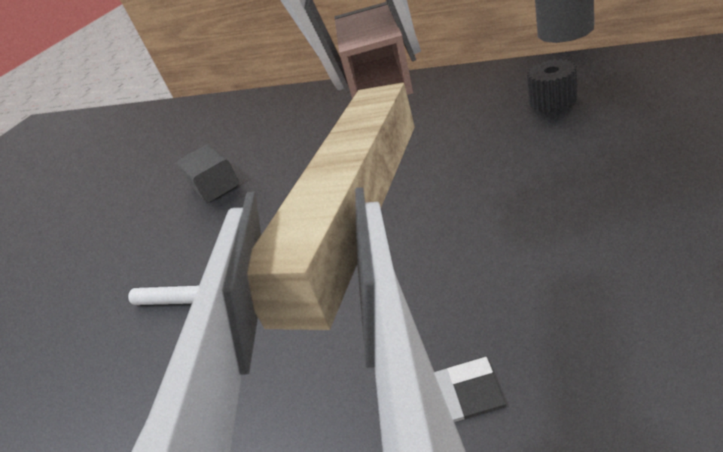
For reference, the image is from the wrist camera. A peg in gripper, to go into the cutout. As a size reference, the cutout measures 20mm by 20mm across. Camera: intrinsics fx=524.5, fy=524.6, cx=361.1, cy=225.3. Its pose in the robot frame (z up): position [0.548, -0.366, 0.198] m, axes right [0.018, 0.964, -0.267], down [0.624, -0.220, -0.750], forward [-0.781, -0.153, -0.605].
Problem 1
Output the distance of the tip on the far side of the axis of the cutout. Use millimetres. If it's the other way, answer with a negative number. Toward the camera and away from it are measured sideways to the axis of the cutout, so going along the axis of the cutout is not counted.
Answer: 2.8
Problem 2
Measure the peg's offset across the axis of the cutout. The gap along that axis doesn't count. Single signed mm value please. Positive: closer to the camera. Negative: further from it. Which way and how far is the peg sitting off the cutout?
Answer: -2.8
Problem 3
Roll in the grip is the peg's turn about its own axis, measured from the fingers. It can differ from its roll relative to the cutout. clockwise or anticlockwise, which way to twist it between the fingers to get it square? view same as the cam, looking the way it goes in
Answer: clockwise
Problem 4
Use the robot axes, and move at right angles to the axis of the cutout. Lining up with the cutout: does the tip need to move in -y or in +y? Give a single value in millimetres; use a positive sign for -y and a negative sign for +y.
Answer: 0.0
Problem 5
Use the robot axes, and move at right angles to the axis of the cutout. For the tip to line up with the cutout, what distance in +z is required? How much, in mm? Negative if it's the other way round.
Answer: 2.8
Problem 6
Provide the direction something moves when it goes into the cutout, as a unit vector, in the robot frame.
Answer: [-1.00, -0.06, 0.04]
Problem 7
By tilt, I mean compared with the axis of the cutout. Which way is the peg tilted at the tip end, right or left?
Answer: Right
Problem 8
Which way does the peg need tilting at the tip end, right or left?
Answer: Left
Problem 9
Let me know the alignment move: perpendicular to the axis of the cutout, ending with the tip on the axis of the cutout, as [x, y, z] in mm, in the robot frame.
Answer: [0.1, 0.0, 2.8]
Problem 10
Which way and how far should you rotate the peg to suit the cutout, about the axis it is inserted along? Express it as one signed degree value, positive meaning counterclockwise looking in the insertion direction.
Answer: -3°
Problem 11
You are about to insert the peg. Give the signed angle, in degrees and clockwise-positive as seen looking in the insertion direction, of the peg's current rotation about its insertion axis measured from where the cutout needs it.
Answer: -3°
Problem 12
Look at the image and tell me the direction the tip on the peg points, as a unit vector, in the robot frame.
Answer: [-0.96, 0.27, -0.08]
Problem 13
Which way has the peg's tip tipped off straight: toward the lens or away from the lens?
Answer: Away from the lens, by 7°.
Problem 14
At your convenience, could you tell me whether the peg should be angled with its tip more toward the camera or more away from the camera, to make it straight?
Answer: Toward
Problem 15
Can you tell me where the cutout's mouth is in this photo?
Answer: (377, 73)
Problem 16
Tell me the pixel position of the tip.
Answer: (386, 108)
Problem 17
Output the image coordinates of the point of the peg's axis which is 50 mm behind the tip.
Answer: (348, 181)
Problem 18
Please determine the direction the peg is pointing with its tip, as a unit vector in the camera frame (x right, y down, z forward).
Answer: [0.27, -0.60, 0.76]
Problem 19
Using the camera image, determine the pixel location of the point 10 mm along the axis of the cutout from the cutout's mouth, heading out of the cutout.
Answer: (380, 84)
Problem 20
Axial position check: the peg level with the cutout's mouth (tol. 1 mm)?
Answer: no
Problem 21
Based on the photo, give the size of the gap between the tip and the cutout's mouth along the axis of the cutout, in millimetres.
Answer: 25.4 mm
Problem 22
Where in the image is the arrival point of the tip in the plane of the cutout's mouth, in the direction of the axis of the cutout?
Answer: (379, 79)
